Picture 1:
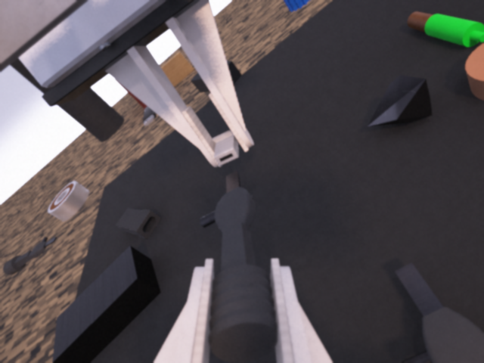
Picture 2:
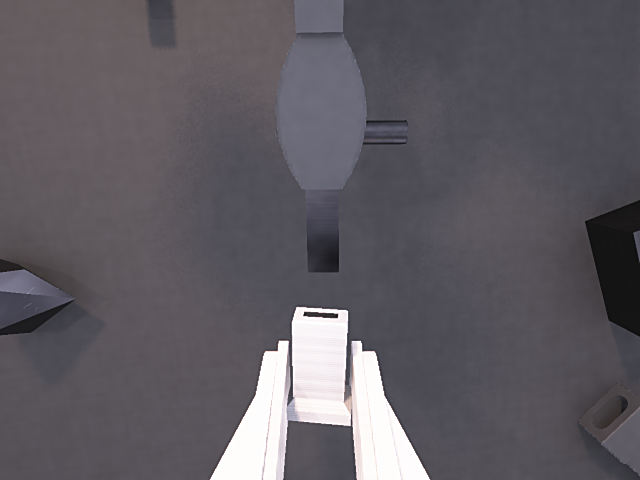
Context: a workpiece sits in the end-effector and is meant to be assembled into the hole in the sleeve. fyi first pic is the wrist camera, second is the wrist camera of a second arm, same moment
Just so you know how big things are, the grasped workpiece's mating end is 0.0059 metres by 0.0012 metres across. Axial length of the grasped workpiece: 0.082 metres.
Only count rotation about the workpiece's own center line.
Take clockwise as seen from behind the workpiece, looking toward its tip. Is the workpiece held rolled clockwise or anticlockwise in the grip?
anticlockwise

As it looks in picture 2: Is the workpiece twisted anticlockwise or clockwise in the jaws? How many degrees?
anticlockwise, 30°

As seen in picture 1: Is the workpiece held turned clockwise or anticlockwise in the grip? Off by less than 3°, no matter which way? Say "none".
anticlockwise
